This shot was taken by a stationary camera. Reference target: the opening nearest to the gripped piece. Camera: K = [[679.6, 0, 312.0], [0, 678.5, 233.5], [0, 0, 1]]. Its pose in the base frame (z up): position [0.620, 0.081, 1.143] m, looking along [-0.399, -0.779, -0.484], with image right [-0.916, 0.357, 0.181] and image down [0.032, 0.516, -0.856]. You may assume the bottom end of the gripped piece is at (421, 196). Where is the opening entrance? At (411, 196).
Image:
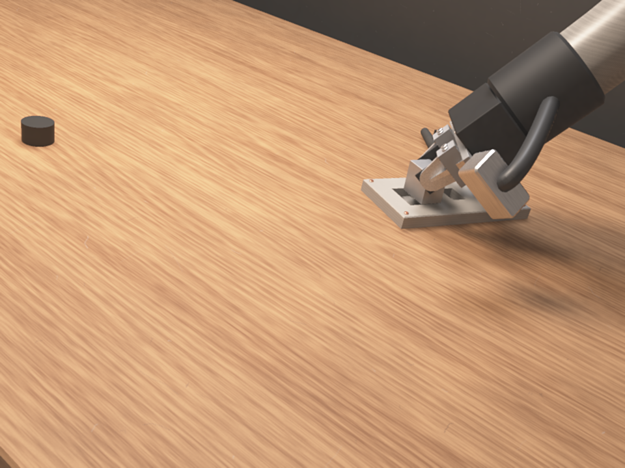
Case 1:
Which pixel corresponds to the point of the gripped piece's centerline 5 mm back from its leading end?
(423, 191)
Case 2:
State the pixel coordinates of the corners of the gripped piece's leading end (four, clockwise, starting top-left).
(403, 189), (422, 188), (440, 203), (421, 204)
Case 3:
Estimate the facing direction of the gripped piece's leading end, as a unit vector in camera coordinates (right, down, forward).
[-0.15, 0.87, 0.47]
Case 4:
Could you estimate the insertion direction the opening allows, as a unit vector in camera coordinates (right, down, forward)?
[-0.18, 0.86, 0.48]
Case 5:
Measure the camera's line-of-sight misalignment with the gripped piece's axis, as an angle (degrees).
66.7 deg
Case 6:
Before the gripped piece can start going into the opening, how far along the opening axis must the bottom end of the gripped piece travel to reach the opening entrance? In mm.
1.4 mm
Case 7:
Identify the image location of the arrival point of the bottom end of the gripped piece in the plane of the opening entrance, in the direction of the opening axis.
(421, 197)
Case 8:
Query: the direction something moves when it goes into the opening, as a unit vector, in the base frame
[0.00, 0.00, -1.00]
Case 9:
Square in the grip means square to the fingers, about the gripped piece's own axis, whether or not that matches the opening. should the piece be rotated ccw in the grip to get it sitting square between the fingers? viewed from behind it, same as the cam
no
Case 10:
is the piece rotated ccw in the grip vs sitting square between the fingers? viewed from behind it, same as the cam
yes
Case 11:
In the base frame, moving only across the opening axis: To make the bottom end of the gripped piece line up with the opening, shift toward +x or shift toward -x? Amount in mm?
+x, 9.0 mm
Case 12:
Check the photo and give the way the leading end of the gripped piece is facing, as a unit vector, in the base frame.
[-0.03, 0.03, -1.00]
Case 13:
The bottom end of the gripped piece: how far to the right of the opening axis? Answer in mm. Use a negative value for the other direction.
+9.1
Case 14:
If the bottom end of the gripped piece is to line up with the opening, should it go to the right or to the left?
Left
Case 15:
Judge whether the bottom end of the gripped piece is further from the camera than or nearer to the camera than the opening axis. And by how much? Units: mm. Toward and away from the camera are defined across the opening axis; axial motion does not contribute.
Further, 2.8 mm
